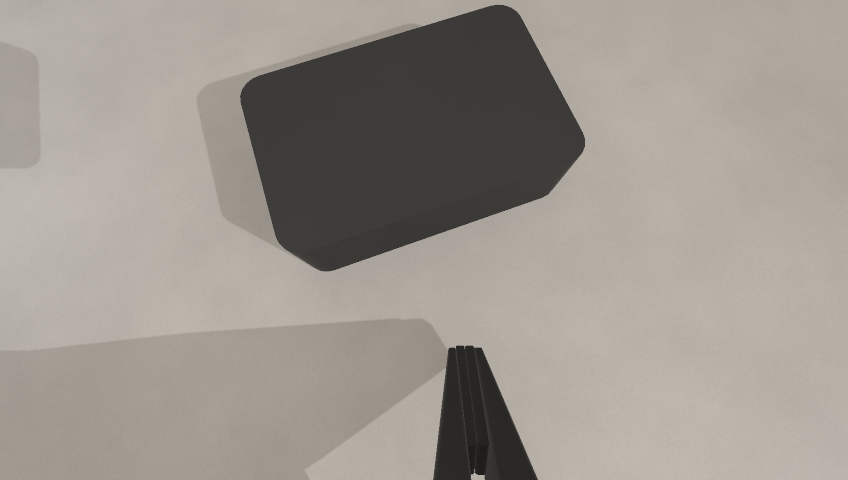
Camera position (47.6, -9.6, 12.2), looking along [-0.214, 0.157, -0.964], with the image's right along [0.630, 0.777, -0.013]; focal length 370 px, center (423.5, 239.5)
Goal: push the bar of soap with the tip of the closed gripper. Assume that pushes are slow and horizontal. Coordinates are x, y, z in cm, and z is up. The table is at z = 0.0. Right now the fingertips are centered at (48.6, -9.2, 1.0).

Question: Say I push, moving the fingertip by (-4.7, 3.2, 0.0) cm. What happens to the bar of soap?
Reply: It slides, and turns counterclockwise by about 5° (seen from above).

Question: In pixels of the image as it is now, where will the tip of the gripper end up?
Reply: (443, 178)
